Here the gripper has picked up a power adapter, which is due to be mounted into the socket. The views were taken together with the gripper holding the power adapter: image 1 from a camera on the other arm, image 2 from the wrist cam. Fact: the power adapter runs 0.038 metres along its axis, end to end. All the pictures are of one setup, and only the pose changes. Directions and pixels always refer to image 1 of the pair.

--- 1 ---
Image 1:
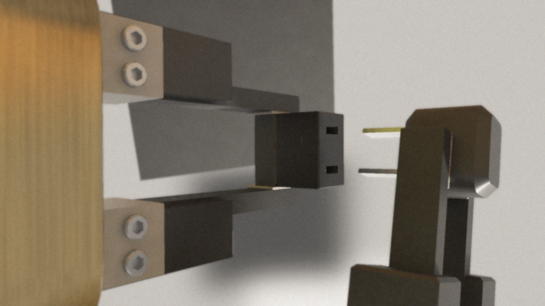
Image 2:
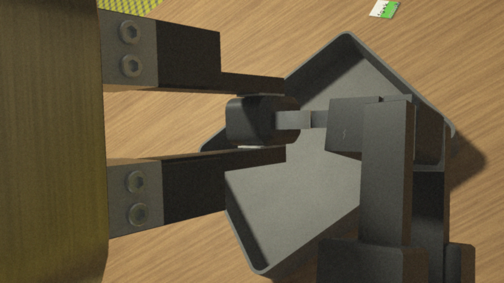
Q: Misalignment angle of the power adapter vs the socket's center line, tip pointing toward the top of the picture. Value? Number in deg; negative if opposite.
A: 0
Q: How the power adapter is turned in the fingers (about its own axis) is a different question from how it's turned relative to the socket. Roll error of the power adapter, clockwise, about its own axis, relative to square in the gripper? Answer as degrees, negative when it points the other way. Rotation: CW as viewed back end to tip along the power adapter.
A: 0

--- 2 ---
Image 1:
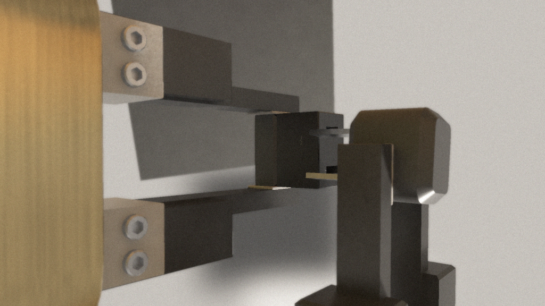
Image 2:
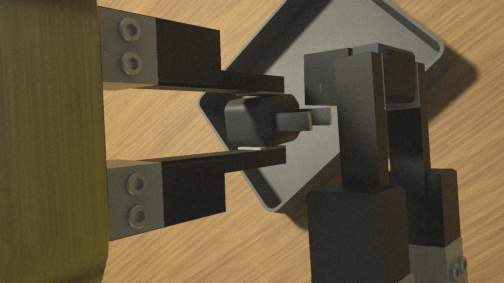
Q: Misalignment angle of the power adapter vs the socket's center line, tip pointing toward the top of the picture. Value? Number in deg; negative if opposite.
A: 1
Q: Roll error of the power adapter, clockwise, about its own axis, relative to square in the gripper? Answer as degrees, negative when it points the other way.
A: 7

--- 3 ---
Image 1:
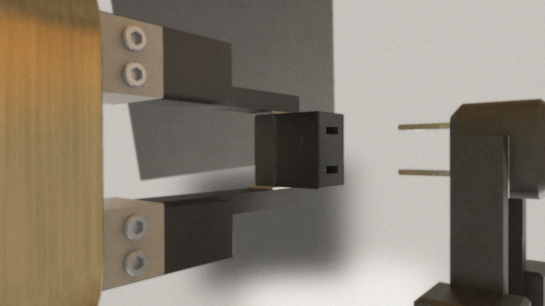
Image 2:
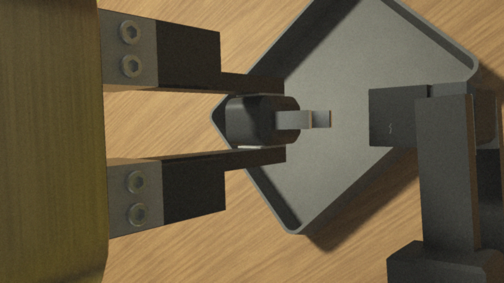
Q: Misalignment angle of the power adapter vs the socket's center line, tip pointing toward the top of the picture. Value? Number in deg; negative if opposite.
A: 0
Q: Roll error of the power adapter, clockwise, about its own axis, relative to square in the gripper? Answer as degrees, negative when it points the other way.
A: 0

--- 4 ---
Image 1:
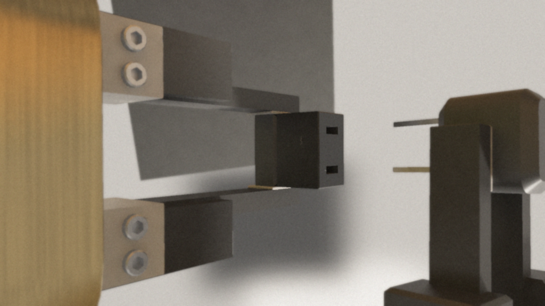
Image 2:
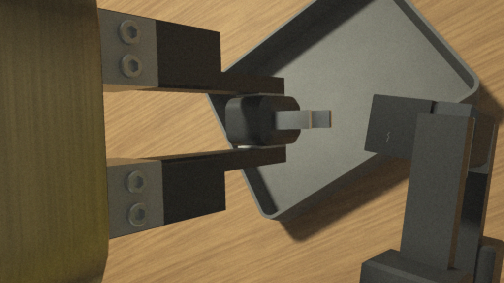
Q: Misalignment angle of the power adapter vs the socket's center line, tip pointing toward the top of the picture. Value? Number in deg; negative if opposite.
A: -2
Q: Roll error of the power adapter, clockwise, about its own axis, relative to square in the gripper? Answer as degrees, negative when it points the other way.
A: 0

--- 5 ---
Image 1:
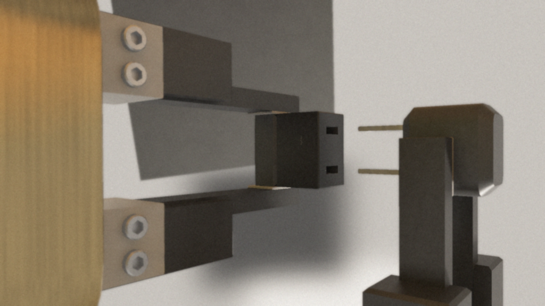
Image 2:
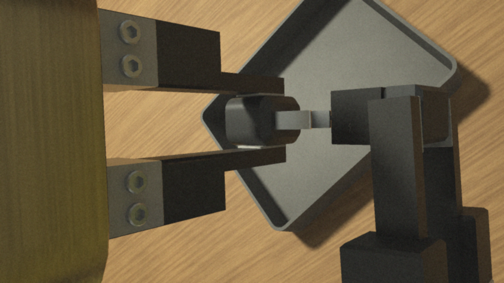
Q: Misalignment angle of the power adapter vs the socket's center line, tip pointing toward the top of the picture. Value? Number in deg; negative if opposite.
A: 0
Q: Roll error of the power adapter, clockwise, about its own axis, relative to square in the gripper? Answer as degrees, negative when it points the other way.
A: 0

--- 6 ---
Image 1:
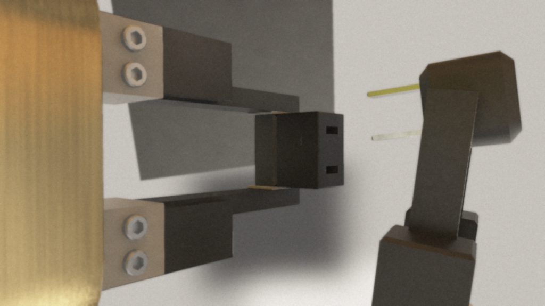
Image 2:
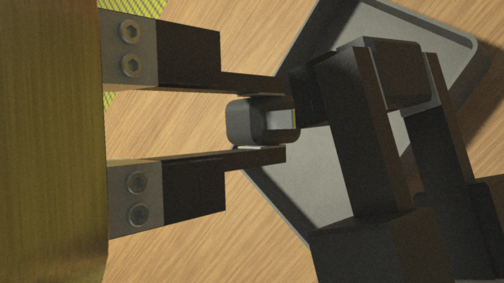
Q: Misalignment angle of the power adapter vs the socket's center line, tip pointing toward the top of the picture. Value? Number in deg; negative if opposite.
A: -5
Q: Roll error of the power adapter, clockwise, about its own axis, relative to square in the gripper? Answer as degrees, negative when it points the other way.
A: 2
